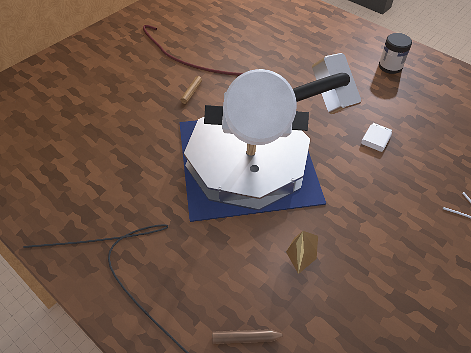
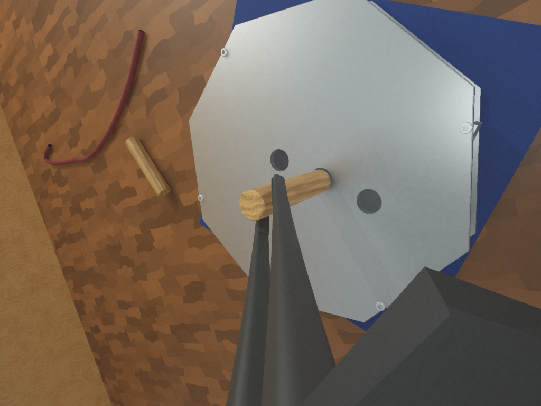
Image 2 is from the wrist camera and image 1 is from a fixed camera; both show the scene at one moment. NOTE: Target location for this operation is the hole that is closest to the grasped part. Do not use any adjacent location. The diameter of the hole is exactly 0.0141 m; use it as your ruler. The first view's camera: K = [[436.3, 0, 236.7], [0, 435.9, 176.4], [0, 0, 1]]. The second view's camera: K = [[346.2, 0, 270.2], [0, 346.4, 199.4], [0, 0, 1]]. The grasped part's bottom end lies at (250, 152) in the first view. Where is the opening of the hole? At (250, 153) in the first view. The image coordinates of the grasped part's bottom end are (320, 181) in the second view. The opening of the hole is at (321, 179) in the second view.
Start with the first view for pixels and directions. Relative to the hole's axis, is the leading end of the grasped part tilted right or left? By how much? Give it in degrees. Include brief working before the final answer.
Leading end at (250, 152)
10 mm back along its center line: (251, 148)
If it were straight, that would be at (251, 148)
The difference has a component of 0.2 px right
At about 0.67 px/mm, that's 0.2 / 0.67 = 0.3 mm
Its back end leans asin(0.3 / 10) = 2° that way, so its leading end points left
Answer: Left, 2°
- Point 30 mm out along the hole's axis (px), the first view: (251, 139)
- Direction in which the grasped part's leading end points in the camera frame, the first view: [-0.04, 0.62, 0.79]
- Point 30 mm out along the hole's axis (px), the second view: (294, 190)
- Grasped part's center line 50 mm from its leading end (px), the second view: (272, 198)
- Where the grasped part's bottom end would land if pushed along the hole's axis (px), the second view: (322, 180)
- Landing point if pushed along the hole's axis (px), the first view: (250, 153)
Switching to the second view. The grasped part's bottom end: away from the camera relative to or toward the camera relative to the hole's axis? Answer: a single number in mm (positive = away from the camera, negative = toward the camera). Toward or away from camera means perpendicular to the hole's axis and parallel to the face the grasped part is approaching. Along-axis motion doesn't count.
-0.5
